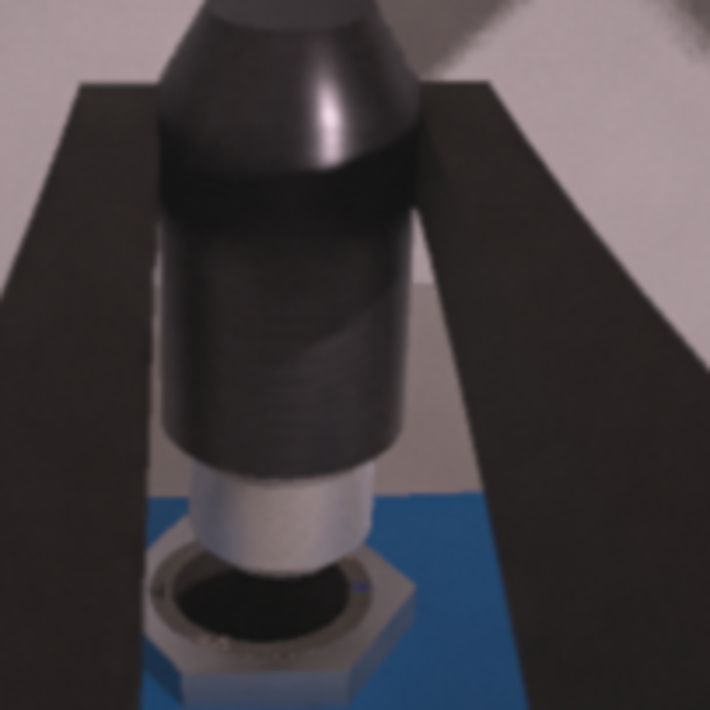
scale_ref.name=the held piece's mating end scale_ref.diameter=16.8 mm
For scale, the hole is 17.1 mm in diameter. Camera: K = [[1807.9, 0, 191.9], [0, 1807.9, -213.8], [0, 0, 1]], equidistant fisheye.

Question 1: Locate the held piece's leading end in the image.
[279, 540]
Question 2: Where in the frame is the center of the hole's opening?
[261, 589]
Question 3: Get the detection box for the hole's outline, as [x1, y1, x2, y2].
[172, 540, 350, 643]
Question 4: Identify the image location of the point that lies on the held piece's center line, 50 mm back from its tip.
[289, 40]
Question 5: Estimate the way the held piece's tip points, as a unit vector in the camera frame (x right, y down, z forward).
[0.00, 0.98, 0.19]
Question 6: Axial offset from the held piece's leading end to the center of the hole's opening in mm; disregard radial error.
7 mm
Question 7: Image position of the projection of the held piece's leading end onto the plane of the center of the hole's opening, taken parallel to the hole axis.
[277, 594]
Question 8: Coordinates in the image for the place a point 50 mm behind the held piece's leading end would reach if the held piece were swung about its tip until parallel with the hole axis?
[290, 40]
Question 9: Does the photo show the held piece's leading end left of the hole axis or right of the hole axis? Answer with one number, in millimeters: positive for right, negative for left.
+2
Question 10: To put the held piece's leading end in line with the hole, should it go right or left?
Left
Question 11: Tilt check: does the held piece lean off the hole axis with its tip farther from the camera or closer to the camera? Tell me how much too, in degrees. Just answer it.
0°
